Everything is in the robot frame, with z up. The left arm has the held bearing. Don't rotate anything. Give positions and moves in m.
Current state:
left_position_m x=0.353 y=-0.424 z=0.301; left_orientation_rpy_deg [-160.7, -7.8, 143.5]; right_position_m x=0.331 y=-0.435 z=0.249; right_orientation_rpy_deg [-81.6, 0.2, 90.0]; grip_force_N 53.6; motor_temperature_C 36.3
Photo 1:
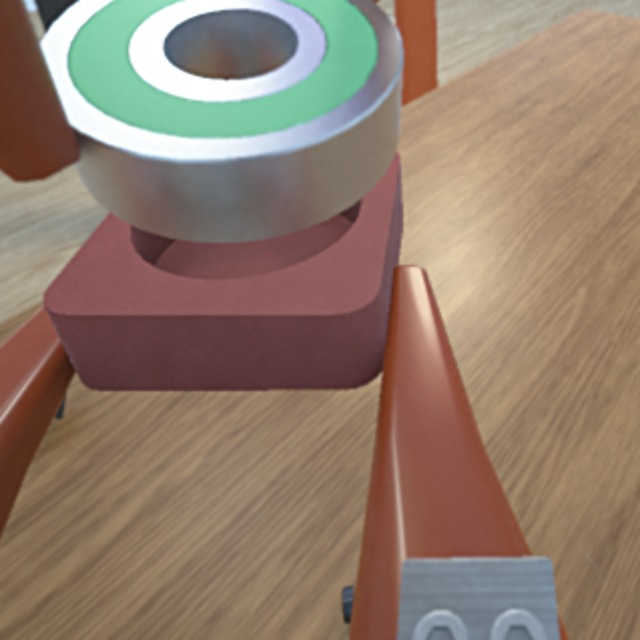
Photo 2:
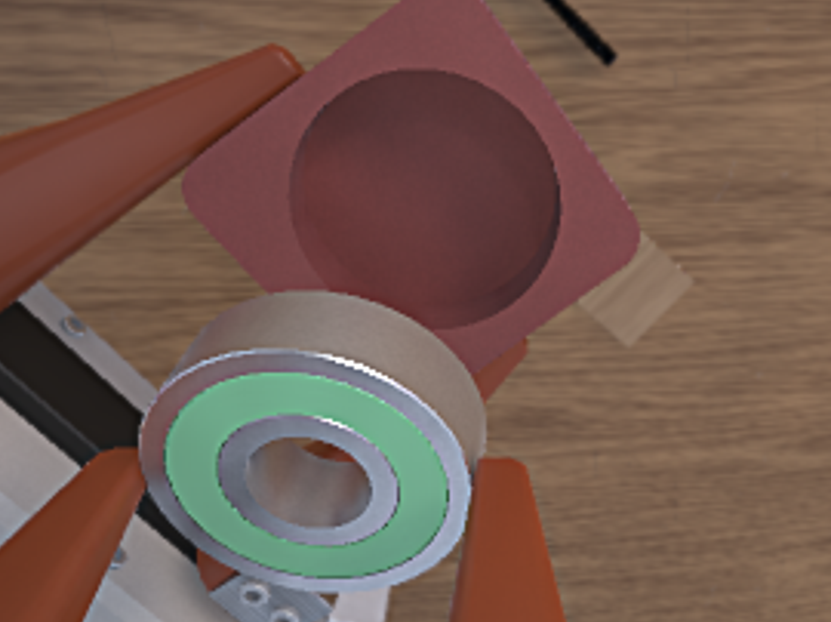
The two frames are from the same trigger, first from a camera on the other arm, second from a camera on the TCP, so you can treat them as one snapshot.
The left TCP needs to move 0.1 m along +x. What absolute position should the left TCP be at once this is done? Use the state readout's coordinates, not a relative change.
x=0.453 y=-0.424 z=0.301

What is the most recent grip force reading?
53.6 N
